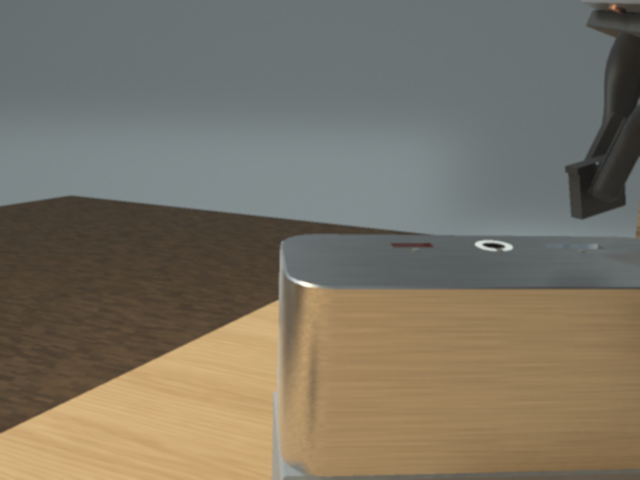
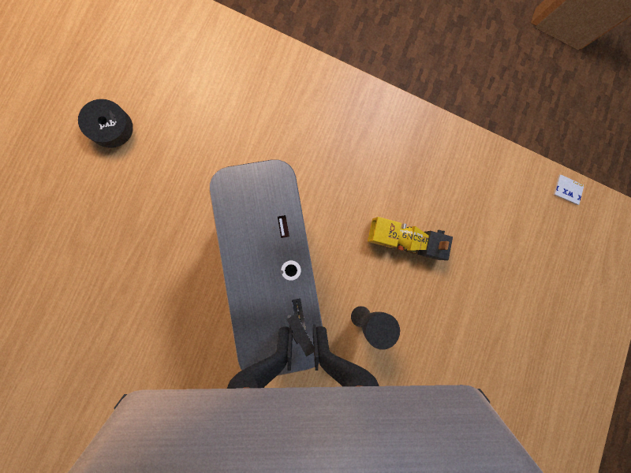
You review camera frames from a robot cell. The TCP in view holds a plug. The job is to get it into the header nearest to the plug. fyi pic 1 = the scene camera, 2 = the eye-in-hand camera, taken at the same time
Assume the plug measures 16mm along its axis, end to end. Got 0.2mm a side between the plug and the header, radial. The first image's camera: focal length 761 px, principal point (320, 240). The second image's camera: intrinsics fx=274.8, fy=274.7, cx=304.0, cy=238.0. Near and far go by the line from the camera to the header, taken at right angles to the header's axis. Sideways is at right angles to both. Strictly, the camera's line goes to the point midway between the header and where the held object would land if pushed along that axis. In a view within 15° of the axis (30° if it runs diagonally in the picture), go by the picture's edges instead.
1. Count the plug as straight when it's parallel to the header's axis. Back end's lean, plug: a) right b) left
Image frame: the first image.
b
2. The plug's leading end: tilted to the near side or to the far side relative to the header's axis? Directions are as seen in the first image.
far side
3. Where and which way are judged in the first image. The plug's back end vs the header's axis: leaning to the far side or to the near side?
near side
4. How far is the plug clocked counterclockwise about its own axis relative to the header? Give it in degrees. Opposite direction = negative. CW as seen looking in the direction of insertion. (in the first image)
19
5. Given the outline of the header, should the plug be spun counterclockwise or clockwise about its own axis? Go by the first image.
clockwise
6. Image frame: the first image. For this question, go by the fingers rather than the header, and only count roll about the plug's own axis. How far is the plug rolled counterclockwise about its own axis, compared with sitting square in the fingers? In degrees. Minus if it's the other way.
29
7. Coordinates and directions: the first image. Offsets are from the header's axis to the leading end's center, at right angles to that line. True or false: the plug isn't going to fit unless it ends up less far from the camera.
True
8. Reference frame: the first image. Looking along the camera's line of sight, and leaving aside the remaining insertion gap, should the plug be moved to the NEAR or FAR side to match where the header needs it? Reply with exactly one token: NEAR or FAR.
NEAR
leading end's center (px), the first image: (598, 211)
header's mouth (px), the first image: (574, 246)
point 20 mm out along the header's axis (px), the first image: (582, 180)
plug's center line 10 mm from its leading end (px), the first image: (596, 179)
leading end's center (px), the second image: (301, 331)
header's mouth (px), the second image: (298, 314)
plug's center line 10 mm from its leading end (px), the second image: (301, 333)
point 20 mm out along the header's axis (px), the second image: (299, 324)
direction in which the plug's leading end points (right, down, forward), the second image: [-0.01, 0.24, 0.97]
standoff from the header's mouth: 11 mm
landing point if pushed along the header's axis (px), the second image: (300, 326)
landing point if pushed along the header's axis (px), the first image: (593, 246)
